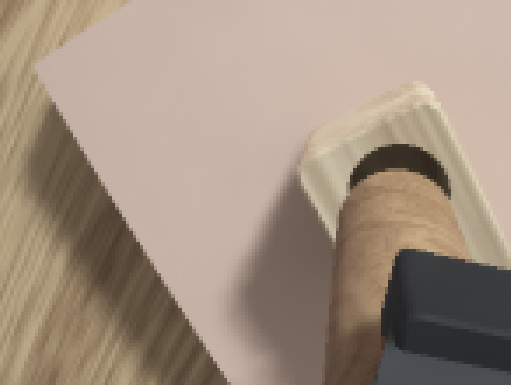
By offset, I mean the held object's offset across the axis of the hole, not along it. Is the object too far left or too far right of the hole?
left
